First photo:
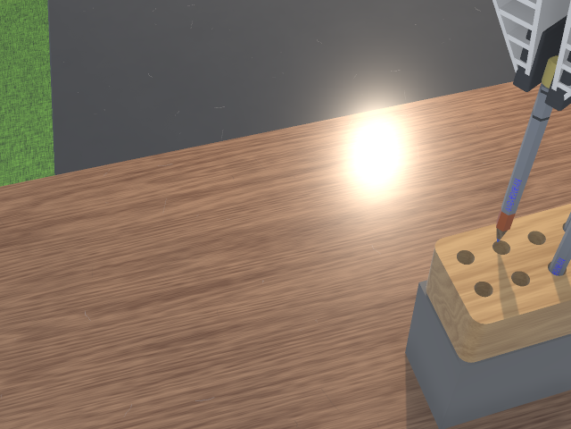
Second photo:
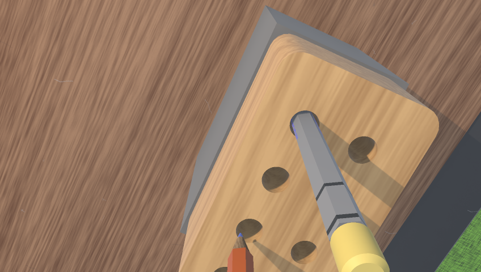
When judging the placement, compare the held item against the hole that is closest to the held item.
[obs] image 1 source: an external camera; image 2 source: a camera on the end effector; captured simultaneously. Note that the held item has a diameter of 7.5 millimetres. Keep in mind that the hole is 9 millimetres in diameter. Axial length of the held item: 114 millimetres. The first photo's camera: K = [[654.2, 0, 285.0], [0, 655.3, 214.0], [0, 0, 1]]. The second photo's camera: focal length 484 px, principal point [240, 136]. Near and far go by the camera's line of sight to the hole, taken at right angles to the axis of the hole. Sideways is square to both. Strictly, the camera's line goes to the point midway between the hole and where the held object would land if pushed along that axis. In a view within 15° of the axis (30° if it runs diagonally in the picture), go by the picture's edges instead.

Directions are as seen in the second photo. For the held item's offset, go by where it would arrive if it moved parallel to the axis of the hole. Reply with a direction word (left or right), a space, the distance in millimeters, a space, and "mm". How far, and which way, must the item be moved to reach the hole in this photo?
right 3 mm

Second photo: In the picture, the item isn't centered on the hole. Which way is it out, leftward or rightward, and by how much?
Leftward, 3 mm

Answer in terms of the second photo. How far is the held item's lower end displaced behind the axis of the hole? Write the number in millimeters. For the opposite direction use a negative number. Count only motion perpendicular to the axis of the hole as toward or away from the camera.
0

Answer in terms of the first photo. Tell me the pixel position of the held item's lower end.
[497, 241]

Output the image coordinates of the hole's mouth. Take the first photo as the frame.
[501, 247]

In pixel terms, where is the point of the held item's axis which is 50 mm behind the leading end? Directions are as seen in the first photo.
[519, 175]

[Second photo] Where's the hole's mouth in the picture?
[249, 230]

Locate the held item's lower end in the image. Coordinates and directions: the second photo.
[240, 233]

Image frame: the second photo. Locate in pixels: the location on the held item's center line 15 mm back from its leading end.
[240, 260]

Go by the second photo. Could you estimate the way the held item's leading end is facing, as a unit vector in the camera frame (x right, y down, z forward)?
[0.00, -0.33, 0.94]

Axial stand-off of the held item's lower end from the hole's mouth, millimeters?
2 mm

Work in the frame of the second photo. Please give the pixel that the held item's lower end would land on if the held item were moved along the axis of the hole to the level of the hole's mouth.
[240, 230]

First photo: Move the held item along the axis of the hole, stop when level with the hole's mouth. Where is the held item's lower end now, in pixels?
[496, 243]

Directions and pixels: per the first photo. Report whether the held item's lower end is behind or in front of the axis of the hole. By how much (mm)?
Behind, 1 mm

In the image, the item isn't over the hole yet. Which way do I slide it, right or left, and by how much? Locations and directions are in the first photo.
Right, 3 mm

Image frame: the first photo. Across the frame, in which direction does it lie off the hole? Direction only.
left
